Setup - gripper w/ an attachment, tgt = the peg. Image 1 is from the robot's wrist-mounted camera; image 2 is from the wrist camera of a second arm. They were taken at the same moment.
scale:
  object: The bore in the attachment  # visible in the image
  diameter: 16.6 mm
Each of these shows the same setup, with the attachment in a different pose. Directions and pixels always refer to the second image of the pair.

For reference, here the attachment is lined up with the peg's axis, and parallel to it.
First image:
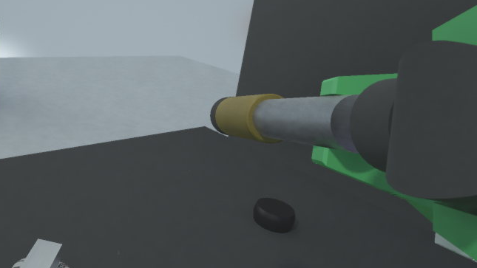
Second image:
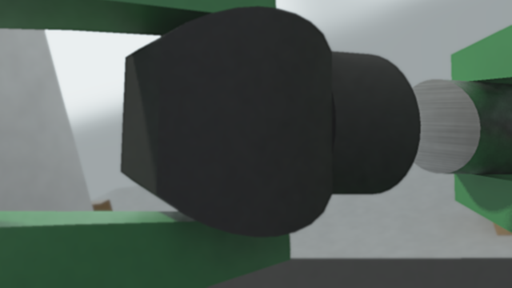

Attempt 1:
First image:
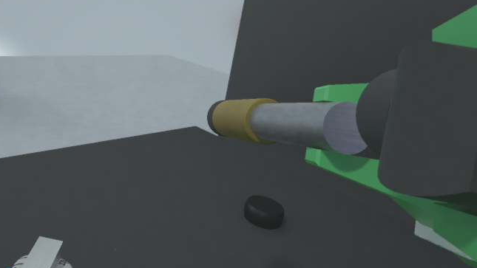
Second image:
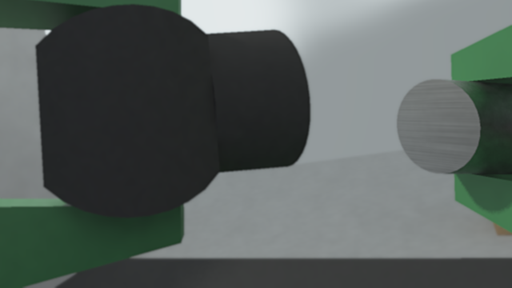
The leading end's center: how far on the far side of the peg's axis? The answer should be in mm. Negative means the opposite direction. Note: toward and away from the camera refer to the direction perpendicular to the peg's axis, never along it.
3.9
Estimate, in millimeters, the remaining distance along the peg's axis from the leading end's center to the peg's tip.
27.0 mm

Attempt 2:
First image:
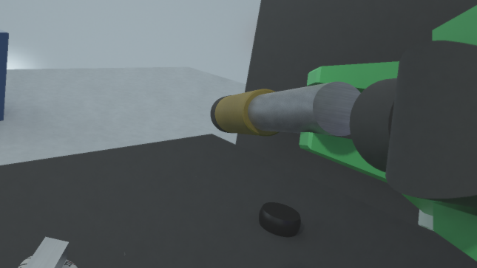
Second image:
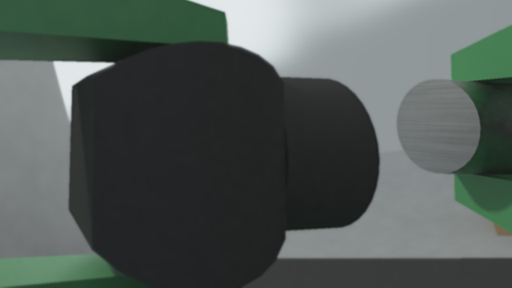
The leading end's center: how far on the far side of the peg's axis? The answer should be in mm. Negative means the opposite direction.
-1.4
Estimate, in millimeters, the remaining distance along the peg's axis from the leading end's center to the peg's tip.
22.4 mm

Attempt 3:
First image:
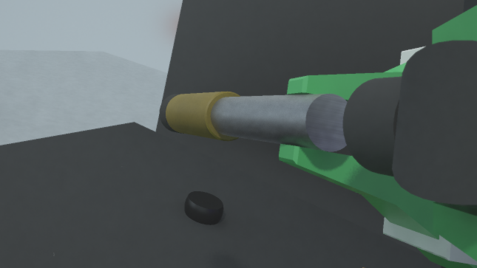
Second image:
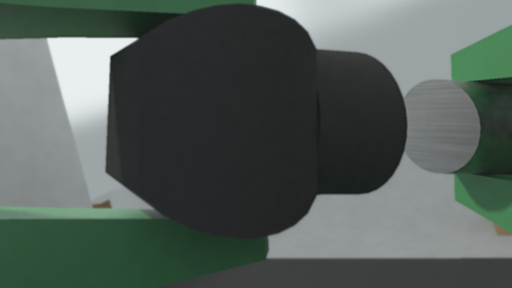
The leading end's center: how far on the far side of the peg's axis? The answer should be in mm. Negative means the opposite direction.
-0.4
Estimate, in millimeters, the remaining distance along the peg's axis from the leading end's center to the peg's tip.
16.5 mm

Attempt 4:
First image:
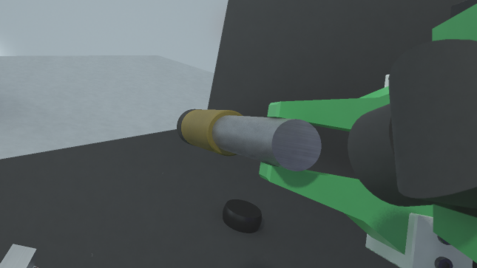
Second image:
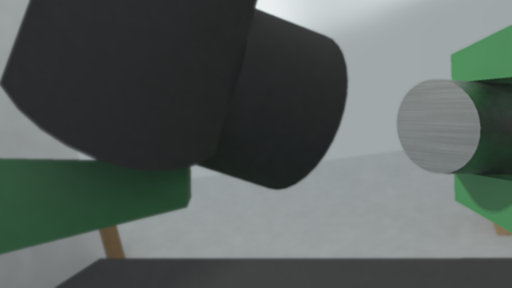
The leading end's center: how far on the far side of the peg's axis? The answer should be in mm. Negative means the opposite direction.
-6.6
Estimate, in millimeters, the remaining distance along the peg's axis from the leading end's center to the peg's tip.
31.1 mm
